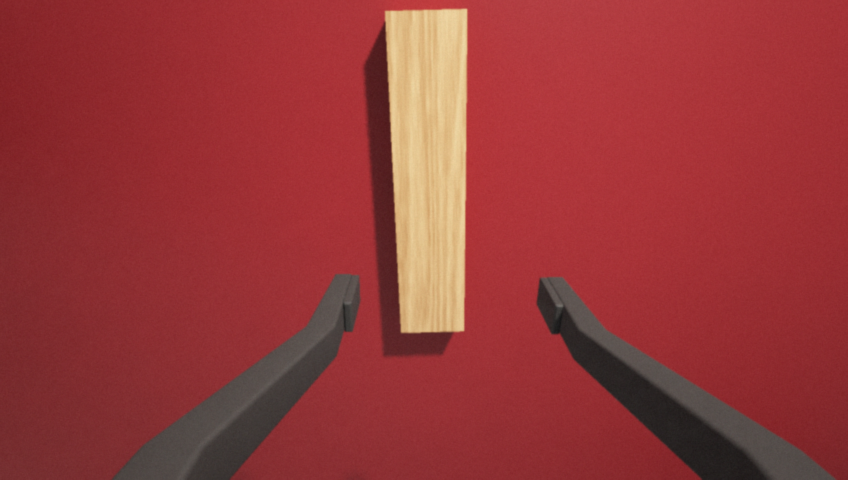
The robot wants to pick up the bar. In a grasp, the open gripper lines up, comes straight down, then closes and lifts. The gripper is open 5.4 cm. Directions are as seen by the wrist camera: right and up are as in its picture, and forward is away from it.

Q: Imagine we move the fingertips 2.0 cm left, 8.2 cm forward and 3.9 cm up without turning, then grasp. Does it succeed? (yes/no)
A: no

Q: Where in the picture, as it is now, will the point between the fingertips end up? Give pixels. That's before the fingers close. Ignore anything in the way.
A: (399, 190)

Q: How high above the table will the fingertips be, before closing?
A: 1.0 cm
